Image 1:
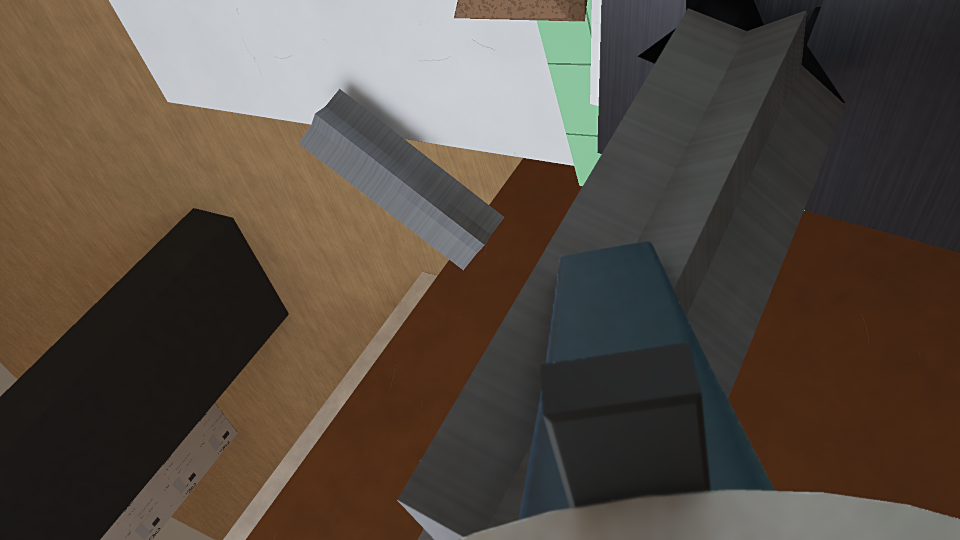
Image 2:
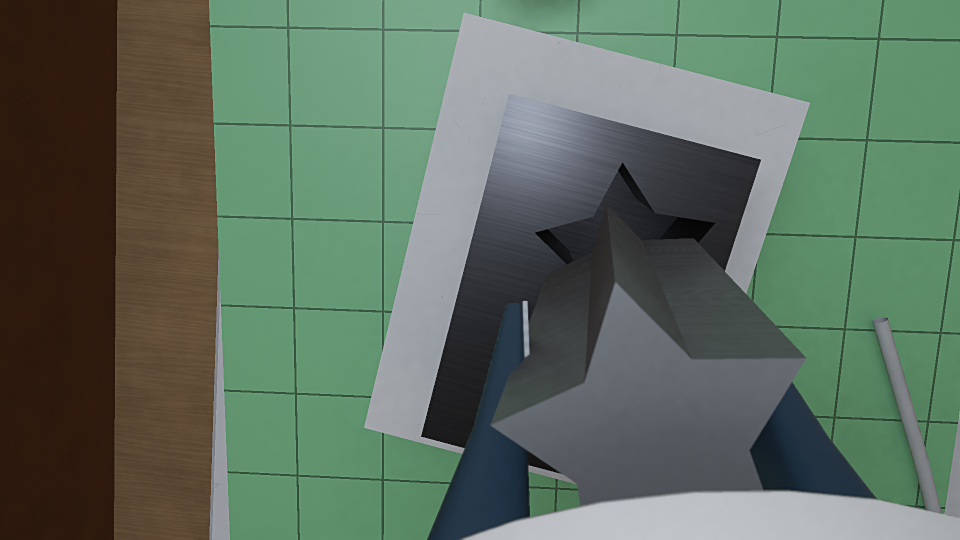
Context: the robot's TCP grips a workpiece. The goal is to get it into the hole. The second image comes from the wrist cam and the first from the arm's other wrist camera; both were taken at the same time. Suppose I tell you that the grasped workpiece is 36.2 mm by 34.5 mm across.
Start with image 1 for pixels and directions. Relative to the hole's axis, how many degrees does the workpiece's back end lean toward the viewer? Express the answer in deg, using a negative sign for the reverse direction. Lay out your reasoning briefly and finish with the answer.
Tip at (750, 75)
30 mm back along its center line: (699, 178)
If it were straight, that would be at (701, 168)
The difference has a component of 10.2 px away from the viewer
At about 4.07 px/mm, that's 10.2 / 4.07 = 2.5 mm
Its back end leans asin(2.5 / 30) = 5° that way, so its tip points toward the viewer
Answer: -5
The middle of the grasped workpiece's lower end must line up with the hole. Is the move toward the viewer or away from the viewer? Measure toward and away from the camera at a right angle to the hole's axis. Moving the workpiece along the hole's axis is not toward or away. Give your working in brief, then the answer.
Tip at (750, 75), hole at (741, 49)
Gap along the axis ≈ 8.4 mm
Pushed straight in, it lands at (762, 52)
Its miss has a component of 5.9 px toward the viewer
Scale that way ≈ 4.23 px/mm
Offset = 5.9 / 4.23 = 1.4 mm
Answer: away
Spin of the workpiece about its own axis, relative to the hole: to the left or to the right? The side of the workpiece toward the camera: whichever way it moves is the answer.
left
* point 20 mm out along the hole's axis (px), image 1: (710, 104)
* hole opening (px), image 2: (625, 256)
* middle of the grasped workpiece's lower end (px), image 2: (625, 279)
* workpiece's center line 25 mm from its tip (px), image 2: (628, 298)
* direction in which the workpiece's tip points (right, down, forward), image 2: [0.14, -0.17, 0.97]
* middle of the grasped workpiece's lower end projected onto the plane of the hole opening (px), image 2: (621, 273)
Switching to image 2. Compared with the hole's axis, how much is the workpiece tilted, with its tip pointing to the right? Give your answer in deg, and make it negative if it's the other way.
+5
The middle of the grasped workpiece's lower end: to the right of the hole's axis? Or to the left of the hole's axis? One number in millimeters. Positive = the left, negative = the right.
+0.9
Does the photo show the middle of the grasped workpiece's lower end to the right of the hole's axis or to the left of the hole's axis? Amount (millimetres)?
0.9 mm left
